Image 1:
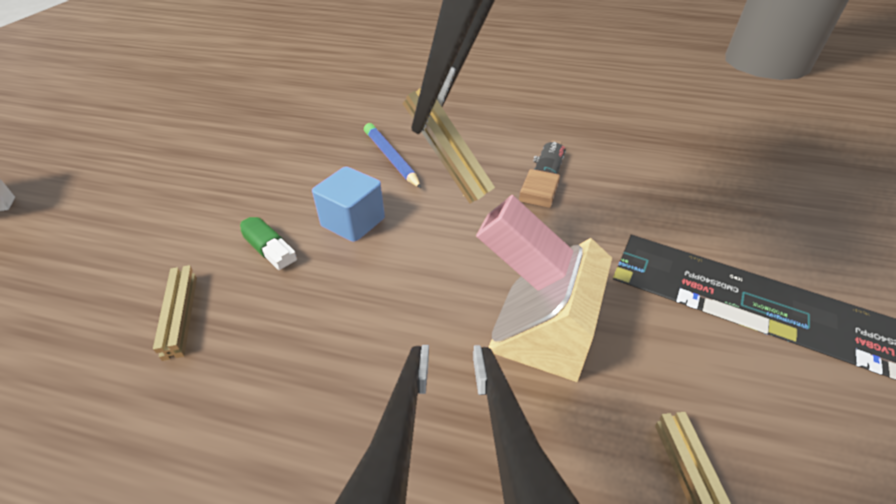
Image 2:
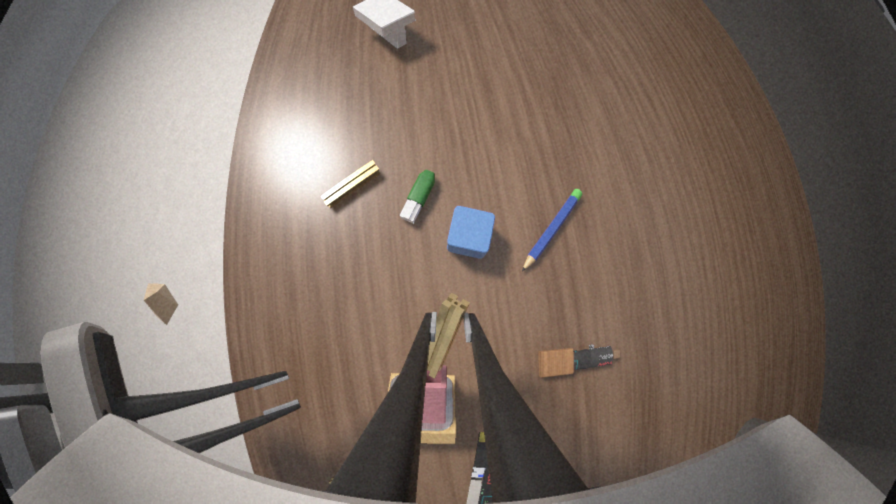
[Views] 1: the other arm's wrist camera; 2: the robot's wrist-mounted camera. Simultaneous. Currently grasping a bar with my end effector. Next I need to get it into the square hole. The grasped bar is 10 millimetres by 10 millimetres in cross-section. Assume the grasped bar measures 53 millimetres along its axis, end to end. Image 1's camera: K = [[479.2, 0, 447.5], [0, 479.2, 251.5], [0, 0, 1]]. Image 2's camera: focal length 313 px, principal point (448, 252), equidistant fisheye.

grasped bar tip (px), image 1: (482, 195)
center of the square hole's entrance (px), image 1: (494, 215)
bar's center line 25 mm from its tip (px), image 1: (450, 148)
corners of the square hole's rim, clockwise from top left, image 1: (490, 213), (506, 201), (498, 217), (481, 229)
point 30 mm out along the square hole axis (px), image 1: (444, 171)
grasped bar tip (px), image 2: (431, 368)
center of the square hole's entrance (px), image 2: (431, 375)
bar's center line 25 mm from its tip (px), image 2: (441, 341)
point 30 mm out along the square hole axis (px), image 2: (430, 339)
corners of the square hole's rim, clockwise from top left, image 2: (422, 368), (441, 368), (441, 383), (420, 382)
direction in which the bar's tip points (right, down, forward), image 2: [-0.25, 0.81, 0.53]
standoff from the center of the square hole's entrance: 10.5 mm
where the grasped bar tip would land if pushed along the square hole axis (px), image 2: (431, 380)
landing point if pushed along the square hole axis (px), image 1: (499, 211)

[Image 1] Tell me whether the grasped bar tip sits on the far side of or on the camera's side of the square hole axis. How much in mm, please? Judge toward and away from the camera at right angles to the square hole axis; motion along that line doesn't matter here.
2.3 mm to the camera's side

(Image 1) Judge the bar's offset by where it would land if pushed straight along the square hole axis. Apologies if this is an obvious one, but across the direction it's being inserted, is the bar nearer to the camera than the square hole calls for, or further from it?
nearer

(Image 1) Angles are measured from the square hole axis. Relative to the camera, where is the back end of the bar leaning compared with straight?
Away from the camera

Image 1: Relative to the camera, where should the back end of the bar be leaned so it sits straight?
Toward the camera

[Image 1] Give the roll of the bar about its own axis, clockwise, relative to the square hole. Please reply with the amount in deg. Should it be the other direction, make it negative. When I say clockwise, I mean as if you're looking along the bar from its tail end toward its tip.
26

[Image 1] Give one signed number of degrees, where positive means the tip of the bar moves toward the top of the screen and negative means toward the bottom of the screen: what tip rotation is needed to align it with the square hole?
14

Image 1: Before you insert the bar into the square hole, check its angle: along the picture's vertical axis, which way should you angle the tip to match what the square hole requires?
Up

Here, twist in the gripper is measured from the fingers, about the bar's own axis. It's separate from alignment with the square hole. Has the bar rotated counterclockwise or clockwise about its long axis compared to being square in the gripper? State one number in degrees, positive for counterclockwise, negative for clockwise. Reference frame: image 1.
-27
